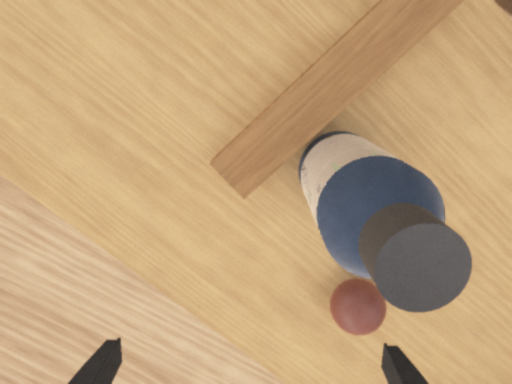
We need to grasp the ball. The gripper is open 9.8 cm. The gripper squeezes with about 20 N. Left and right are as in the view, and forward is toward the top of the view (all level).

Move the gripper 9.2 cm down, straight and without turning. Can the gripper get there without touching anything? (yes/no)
yes

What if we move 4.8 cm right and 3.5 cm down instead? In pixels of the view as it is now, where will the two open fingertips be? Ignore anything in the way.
[251, 302] and [467, 307]

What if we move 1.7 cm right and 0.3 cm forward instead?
[165, 343] and [426, 348]

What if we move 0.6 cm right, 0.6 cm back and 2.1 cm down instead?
[151, 331] and [381, 336]

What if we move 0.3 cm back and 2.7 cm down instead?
[141, 316] and [364, 321]

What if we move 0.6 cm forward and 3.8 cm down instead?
[146, 286] and [359, 290]

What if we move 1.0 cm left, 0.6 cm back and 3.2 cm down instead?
[122, 318] and [338, 322]

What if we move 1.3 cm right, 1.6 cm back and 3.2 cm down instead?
[174, 337] and [387, 341]
